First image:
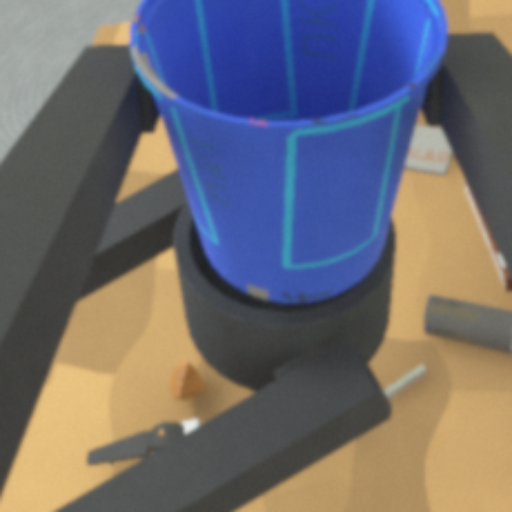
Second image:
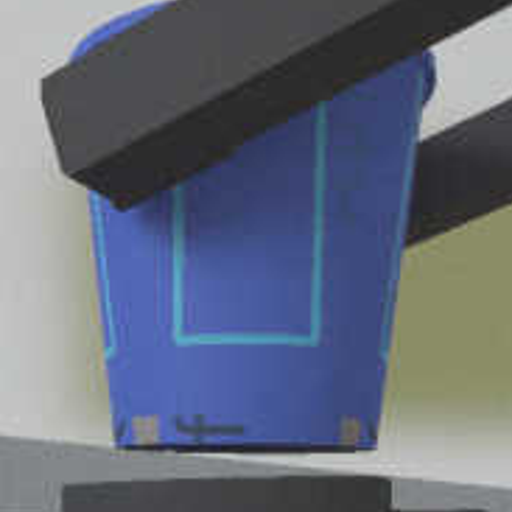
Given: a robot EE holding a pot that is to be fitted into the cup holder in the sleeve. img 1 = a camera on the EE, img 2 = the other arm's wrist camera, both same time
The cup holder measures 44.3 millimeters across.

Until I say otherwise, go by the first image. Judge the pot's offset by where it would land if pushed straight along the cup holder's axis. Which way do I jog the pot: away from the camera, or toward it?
away
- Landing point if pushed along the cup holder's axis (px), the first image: [293, 238]
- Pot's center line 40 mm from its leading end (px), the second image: [248, 191]
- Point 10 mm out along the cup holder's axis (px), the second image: [223, 418]
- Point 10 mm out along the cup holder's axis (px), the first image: [282, 200]
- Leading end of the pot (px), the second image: [244, 449]
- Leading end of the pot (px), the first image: [292, 223]
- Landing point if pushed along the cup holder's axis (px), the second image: [245, 481]
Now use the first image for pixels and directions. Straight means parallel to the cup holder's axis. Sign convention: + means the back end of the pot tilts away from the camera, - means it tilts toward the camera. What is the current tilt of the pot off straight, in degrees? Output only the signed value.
-2
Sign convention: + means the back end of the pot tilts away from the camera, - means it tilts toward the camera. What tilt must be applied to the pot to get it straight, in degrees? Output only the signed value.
+2
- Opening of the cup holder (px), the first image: [283, 230]
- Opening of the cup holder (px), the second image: [225, 481]
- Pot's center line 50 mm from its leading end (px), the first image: [287, 46]
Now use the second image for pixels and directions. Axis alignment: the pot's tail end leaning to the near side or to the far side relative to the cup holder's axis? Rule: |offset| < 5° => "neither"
neither
